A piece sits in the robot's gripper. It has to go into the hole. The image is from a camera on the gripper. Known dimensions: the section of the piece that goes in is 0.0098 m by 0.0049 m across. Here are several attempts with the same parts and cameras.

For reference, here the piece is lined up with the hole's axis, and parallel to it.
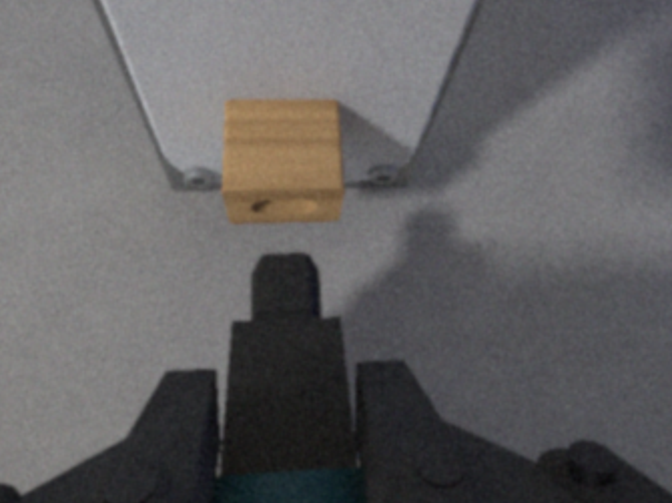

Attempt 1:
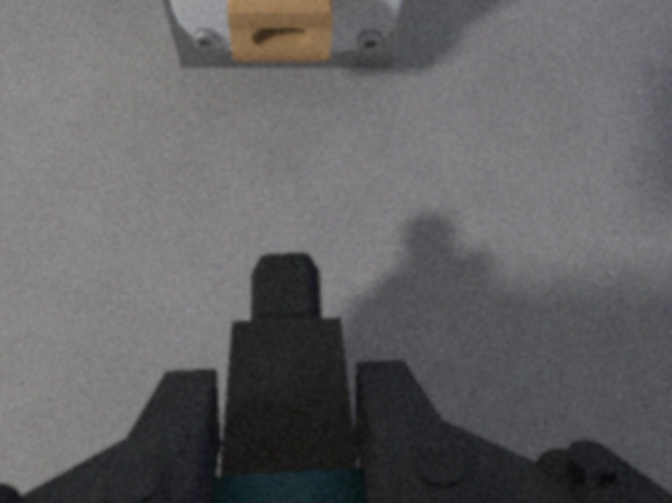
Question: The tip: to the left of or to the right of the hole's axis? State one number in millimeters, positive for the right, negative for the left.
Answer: 0.0

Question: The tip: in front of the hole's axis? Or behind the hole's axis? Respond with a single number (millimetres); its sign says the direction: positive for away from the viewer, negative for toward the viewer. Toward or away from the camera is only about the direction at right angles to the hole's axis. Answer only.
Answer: 0.0

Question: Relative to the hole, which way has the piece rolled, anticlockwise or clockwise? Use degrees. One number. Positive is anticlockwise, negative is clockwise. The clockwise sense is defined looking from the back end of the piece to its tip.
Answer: 0.0

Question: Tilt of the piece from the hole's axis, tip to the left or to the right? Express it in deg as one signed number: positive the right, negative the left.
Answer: 0.0

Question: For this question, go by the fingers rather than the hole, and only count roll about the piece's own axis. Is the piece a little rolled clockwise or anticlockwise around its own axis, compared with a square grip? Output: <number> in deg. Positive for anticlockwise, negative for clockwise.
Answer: 0.0

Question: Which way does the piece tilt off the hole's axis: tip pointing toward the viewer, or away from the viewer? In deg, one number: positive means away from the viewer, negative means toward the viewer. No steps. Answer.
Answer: 0.1

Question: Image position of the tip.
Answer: (285, 257)

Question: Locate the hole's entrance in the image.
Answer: (281, 38)

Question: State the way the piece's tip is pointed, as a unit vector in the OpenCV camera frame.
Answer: [-0.06, -0.91, 0.42]
